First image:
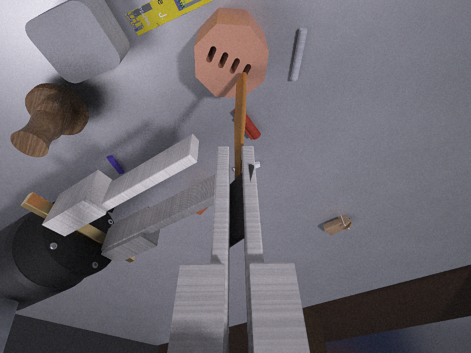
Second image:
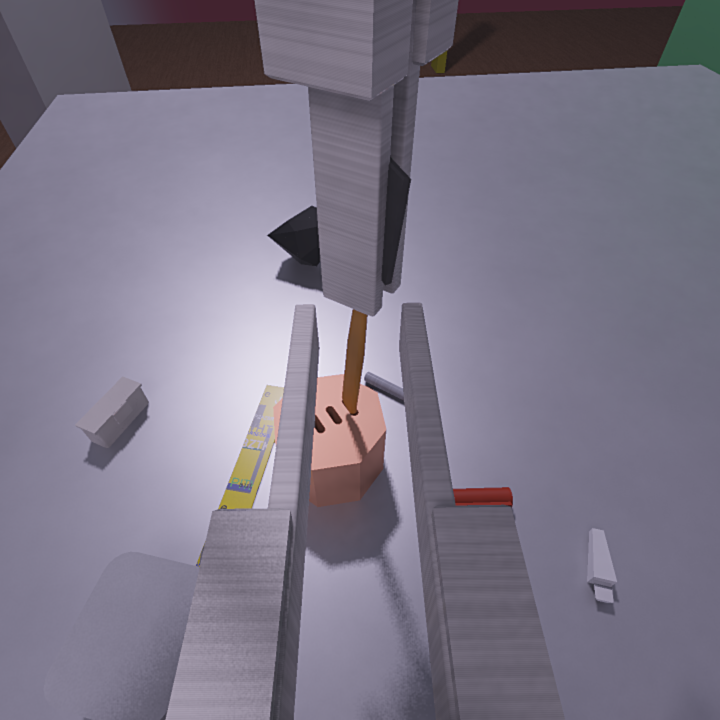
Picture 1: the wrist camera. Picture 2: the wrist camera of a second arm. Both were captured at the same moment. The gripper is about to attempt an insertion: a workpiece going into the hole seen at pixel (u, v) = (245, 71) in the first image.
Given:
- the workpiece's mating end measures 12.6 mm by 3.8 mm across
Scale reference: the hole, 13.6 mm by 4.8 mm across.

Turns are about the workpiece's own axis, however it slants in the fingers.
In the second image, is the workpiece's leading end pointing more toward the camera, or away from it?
away

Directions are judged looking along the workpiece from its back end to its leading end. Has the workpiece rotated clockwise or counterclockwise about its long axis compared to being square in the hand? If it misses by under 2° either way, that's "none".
clockwise

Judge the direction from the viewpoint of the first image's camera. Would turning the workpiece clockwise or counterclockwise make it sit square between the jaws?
counterclockwise

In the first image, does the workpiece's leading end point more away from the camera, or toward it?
away

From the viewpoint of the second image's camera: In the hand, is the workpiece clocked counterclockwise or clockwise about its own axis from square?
clockwise
